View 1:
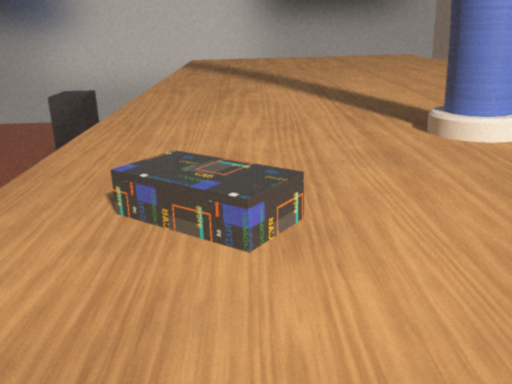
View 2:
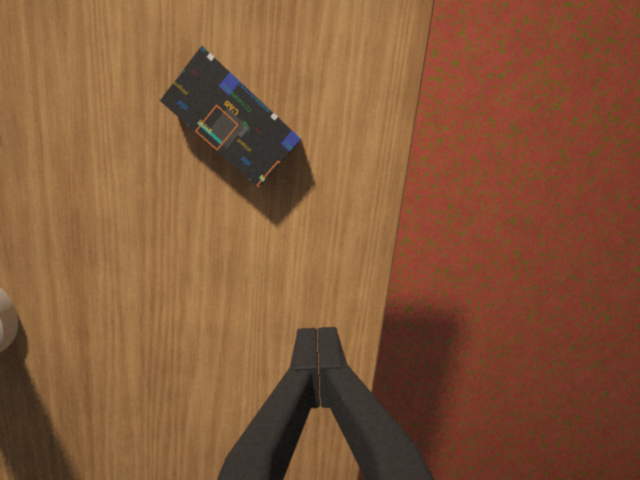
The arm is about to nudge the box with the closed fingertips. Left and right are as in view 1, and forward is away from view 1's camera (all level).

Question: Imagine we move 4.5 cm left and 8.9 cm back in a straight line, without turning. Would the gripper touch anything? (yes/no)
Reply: no
